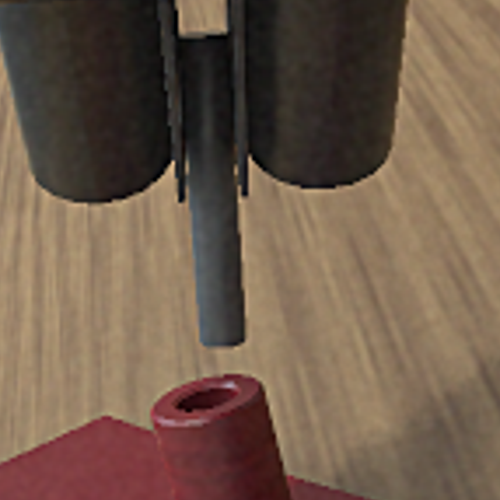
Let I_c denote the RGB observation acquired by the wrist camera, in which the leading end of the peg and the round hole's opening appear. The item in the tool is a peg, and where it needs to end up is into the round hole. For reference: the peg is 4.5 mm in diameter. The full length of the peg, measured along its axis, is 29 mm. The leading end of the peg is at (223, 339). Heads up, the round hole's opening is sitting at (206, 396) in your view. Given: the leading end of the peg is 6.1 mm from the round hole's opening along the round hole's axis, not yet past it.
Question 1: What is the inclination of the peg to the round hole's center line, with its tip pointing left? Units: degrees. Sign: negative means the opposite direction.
9
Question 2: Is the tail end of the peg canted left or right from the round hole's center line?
right
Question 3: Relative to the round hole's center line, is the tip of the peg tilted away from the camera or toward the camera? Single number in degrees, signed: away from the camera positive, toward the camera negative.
5
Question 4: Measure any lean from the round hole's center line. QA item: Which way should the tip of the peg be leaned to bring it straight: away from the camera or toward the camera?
The tip should be leaned 5° toward the camera.
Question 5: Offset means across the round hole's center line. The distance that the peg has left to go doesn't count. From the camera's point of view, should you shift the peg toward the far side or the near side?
The far side
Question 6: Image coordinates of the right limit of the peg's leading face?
(246, 336)
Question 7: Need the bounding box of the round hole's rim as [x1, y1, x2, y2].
[176, 383, 236, 410]
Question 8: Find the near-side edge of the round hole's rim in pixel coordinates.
(208, 407)
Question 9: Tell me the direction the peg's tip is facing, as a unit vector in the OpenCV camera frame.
[0.05, 0.98, 0.18]
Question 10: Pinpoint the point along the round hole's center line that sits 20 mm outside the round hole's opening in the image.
(156, 203)
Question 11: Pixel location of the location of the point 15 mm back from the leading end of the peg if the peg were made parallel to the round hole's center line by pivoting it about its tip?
(185, 188)
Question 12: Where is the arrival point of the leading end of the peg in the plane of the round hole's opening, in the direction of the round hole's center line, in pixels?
(237, 397)
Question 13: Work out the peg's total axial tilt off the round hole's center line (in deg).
11
